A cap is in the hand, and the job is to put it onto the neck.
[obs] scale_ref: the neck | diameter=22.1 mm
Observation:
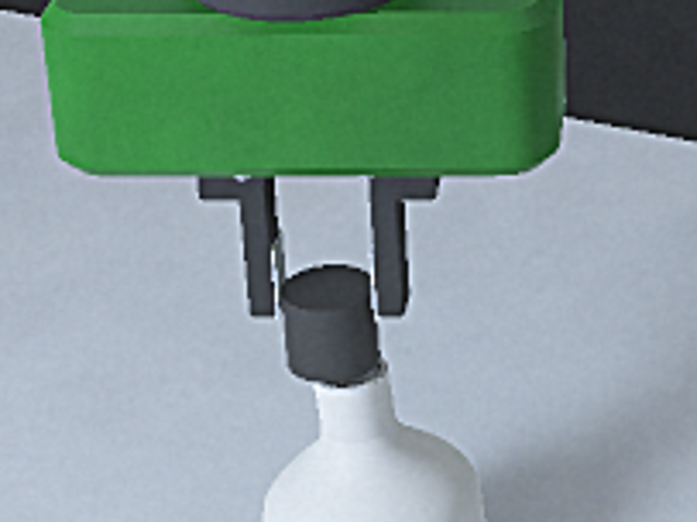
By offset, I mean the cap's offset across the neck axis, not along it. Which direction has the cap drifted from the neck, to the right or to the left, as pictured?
It has drifted to the left.

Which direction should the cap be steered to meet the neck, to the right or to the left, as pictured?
It should be steered to the right.

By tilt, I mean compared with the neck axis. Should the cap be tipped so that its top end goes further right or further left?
left

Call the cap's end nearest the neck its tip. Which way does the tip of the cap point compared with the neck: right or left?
Left
